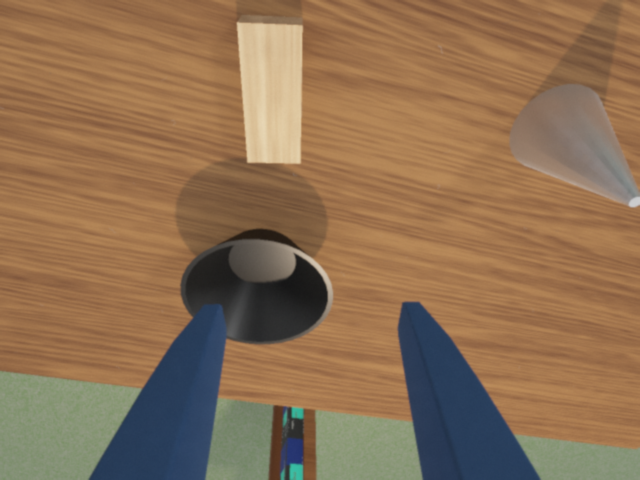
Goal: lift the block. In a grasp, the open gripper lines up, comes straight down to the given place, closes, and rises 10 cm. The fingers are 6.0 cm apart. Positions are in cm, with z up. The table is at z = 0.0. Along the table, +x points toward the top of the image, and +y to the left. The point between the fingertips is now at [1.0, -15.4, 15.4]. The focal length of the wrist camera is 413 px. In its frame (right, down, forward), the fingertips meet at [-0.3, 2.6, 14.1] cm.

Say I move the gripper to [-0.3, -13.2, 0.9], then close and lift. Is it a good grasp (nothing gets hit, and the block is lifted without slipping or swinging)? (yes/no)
yes
